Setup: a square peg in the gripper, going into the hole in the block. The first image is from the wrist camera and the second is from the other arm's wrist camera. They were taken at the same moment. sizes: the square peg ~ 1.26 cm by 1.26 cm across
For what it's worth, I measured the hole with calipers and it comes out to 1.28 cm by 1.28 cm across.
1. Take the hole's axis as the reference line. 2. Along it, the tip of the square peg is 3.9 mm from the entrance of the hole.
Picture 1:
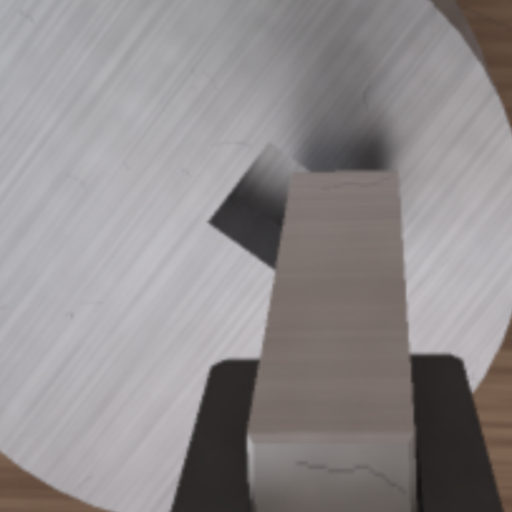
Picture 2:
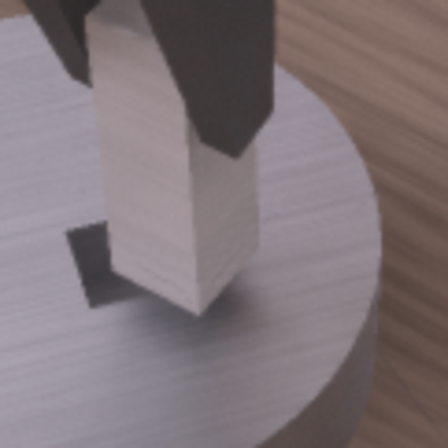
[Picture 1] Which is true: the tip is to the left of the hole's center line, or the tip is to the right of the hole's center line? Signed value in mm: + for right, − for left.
8
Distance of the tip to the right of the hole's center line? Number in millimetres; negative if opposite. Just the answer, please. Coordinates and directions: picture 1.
8
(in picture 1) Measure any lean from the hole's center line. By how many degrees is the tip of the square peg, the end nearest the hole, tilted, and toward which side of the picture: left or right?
1.7° to the right
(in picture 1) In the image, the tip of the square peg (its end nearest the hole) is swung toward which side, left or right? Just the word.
right
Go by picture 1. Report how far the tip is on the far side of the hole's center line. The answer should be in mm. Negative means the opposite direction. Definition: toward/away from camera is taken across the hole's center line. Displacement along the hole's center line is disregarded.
-2
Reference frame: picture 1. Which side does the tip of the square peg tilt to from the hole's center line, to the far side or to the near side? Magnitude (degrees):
Far side, 1.1°
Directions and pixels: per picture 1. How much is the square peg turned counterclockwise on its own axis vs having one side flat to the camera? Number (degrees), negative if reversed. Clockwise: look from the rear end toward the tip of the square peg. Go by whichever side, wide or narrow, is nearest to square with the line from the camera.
4.5
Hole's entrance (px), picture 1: (279, 212)
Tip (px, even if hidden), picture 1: (347, 221)
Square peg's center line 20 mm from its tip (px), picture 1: (342, 328)
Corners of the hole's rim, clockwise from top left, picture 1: (268, 141), (353, 202), (290, 282), (207, 222)
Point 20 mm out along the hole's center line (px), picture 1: (266, 317)
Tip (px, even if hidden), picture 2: (186, 261)
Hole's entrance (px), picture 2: (128, 256)
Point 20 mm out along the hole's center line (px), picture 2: (118, 148)
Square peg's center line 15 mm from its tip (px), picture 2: (180, 176)
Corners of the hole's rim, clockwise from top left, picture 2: (64, 230), (164, 206), (193, 283), (90, 309)
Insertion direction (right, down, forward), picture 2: [0.03, 0.70, 0.72]
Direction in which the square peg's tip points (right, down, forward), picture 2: [0.04, 0.72, 0.69]
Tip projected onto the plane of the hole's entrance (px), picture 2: (187, 281)
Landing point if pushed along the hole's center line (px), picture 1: (347, 203)
